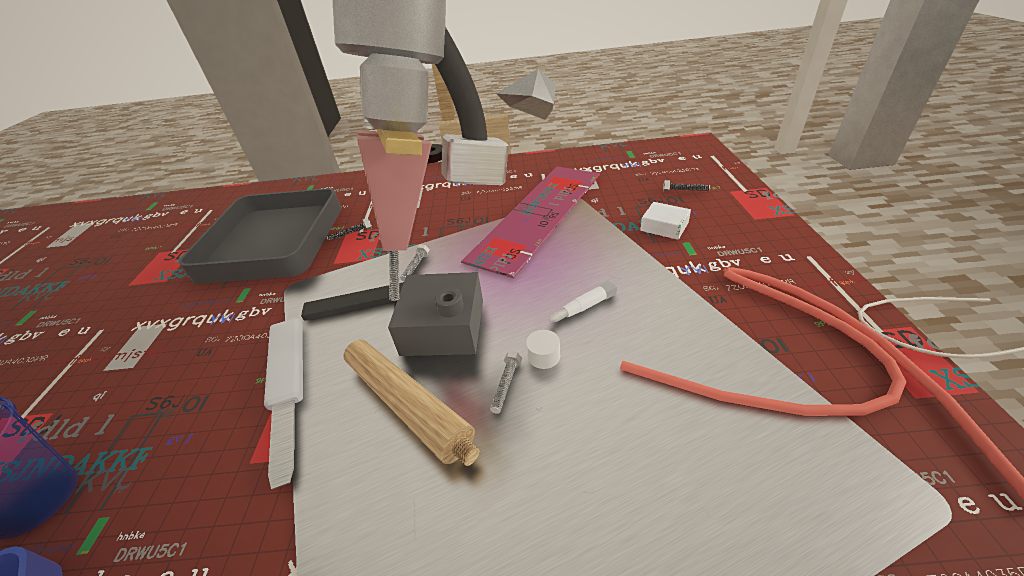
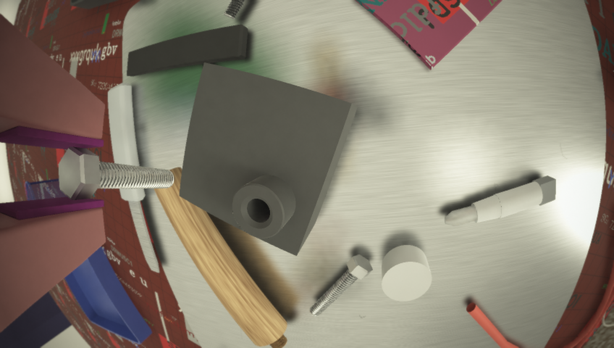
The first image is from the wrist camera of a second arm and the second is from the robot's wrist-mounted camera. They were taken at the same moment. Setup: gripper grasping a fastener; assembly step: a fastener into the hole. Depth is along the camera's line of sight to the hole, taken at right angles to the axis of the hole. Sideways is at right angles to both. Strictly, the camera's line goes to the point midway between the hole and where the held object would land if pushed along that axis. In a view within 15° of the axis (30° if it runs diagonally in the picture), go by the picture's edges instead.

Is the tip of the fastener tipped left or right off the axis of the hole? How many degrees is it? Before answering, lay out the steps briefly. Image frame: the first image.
Tip at (394, 298)
20 mm back along its center line: (394, 267)
If it were straight, that would be at (385, 273)
The difference has a component of 9.8 px right
At about 1.78 px/mm, that's 9.8 / 1.78 = 5.5 mm
Its back end leans asin(5.5 / 20) = 16° that way, so its tip points left
Answer: Left, 16 deg
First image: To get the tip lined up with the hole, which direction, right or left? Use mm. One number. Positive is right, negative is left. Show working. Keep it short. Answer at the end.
Tip at (394, 298), hole at (447, 296)
Gap along the axis ≈ 2.0 mm
Pushed straight in, it lands at (395, 301)
Its miss has a component of 51.8 px left
Scale that way ≈ 1.68 px/mm
Offset = 51.8 / 1.68 = 30.8 mm
Answer: 30.8
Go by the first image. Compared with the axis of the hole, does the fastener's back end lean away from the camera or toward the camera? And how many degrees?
Away, 15 deg
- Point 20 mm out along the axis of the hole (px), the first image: (441, 270)
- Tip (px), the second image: (167, 178)
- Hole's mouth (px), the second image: (256, 212)
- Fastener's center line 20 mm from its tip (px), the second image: (127, 176)
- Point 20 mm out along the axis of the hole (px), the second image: (214, 246)
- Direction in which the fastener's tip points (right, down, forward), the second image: [-0.01, 0.07, 1.00]
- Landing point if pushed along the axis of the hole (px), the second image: (171, 177)
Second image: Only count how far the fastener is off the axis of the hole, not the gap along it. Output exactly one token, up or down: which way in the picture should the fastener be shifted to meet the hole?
down
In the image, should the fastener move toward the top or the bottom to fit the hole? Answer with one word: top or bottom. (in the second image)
bottom
